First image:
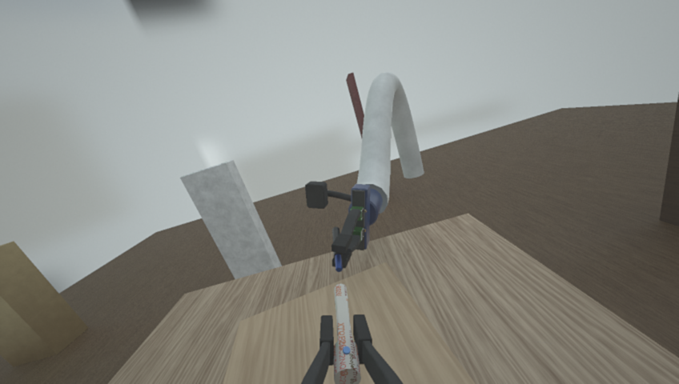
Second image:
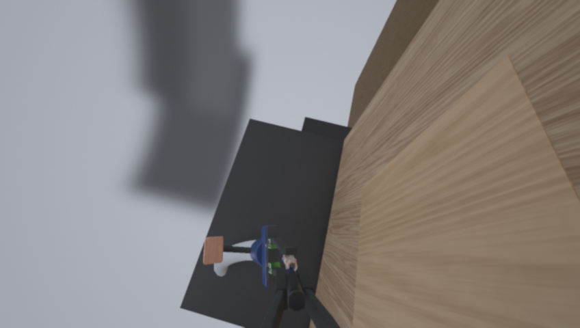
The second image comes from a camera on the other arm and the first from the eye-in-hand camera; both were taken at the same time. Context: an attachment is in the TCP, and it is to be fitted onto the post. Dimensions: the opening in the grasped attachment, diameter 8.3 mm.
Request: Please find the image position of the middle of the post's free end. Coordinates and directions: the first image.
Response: (339, 269)
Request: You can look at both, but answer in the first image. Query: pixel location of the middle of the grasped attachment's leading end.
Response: (340, 288)
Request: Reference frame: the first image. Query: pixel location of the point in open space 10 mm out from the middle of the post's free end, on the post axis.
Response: (339, 275)
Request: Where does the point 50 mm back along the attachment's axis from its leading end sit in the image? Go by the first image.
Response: (343, 332)
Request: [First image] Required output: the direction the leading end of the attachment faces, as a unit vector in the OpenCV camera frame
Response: [-0.05, -0.26, 0.96]
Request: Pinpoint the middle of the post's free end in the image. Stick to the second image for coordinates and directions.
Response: (291, 270)
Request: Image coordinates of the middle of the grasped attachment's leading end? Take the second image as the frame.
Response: (292, 266)
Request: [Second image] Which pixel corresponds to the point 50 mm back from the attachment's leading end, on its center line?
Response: (289, 260)
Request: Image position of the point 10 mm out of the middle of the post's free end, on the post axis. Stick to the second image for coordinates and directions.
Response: (290, 269)
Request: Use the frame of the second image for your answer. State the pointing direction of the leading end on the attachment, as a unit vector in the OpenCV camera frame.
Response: [0.07, -0.33, -0.94]
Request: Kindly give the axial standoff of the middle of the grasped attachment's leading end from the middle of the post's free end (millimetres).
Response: 27 mm
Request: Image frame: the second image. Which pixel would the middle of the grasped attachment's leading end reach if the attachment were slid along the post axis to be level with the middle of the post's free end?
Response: (293, 270)
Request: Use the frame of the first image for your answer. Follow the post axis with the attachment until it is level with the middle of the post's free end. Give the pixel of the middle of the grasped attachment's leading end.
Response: (339, 271)
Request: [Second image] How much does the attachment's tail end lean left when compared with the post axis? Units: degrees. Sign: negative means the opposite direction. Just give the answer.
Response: 2
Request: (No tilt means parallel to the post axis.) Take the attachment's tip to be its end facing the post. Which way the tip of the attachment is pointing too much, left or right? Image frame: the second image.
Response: It points too much to the right.
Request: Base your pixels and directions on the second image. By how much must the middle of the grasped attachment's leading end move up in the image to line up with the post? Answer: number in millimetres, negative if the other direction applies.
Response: 0
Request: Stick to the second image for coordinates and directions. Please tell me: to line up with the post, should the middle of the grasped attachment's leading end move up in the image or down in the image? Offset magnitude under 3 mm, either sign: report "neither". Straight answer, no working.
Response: neither
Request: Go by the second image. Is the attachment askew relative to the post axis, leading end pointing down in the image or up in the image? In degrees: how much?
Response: 0°
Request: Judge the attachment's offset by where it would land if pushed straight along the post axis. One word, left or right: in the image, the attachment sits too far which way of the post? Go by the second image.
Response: right
